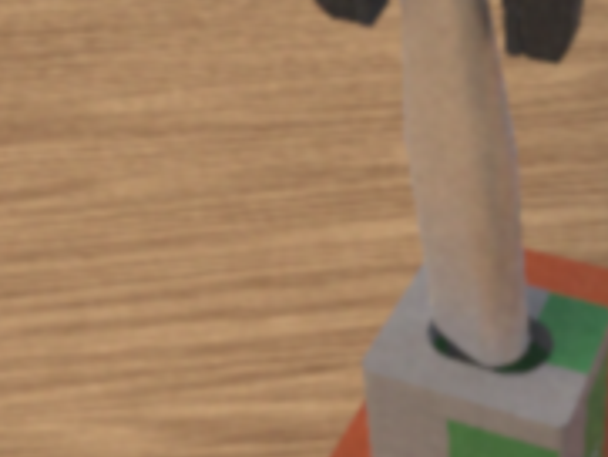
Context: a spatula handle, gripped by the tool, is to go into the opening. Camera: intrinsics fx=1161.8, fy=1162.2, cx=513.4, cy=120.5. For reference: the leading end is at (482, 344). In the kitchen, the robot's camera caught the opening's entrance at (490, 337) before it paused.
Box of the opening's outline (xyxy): [427, 301, 553, 375]
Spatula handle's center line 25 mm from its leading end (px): (468, 217)
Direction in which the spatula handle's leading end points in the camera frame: [0.04, 0.71, 0.70]
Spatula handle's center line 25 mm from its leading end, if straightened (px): (479, 195)
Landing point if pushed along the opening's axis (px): (482, 350)
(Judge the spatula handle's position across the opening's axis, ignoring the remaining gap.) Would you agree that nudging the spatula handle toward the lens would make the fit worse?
Yes
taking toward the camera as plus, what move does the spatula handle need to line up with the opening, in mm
-2.3 mm
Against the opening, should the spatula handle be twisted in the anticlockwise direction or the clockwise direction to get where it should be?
anticlockwise
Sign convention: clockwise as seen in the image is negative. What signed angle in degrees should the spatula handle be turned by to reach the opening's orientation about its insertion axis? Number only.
21
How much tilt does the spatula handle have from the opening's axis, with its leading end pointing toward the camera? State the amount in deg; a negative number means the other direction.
-8
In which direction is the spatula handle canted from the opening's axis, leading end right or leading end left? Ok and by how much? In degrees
3° right
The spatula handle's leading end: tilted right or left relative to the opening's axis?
Right
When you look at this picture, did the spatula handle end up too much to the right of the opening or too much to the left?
left
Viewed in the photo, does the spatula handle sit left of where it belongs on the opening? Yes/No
Yes
